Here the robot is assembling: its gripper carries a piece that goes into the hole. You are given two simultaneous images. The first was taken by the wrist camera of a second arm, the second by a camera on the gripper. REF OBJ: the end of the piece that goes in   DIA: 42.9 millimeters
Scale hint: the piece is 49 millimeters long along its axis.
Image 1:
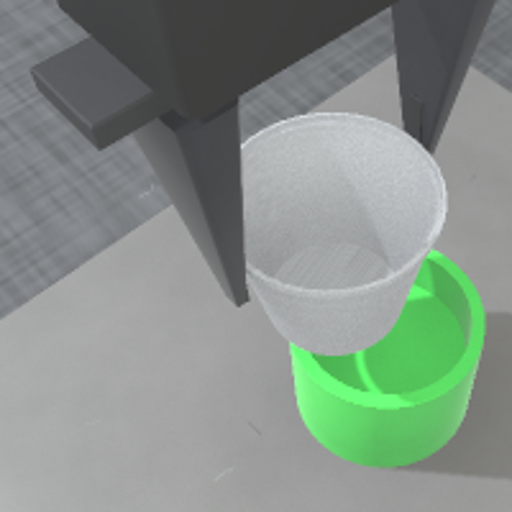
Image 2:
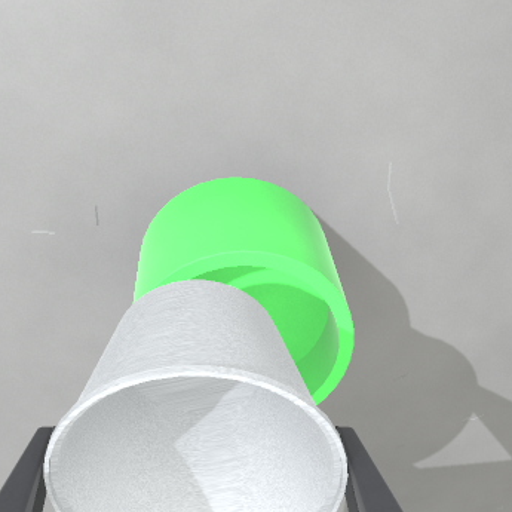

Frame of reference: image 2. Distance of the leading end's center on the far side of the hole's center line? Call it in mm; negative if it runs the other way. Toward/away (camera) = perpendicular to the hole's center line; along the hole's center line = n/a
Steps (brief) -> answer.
Image 2: leading end at (196, 350), hole at (241, 350)
Image 1: leading end at (334, 296), hole at (386, 317)
Let g be the gap along the axis, d the offset away from image 2's camera, and s the offset to the right in image 2
s ≈ -12.3 mm
In image 2 it looks -1.0 mm out along the axis: 0.61 g + 0.79 d + 0.04 s = -1.0
In image 1 it looks 5.7 mm out along the axis: 0.52 g - 0.56 d + 0.65 s = 5.7
Solving: g = 14.0 mm, d = -11.5 mm
Answer: -11.5
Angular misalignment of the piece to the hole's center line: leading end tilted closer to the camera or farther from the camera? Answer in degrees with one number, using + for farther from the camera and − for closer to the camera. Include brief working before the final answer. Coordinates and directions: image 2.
Leading end at (196, 350)
30 mm back along its center line: (196, 428)
If it were straight, that would be at (196, 429)
The difference has a component of 1.1 px closer to the camera
At about 3.17 px/mm, that's 1.1 / 3.17 = 0.3 mm
Its tail end leans asin(0.3 / 30) = 1° that way, so its leading end points farther from the camera
Answer: 1
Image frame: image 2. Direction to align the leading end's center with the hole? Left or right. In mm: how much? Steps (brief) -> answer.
Leading end at (196, 350), hole at (241, 350)
Gap along the axis ≈ 13.9 mm
Pushed straight in, it lands at (196, 319)
Its miss has a component of 43.7 px left
Scale that way ≈ 3.56 px/mm
Offset = 43.7 / 3.56 = 12.3 mm
Answer: Right, 12.3 mm
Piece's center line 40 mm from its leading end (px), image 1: (330, 216)
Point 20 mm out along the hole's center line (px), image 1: (388, 283)
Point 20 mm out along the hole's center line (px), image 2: (245, 396)
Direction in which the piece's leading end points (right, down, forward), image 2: [0.00, -0.44, 0.90]
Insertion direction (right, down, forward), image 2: [0.00, -0.45, 0.90]
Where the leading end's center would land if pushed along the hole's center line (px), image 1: (335, 319)
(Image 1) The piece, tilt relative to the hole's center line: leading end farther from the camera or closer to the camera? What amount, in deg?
0 deg
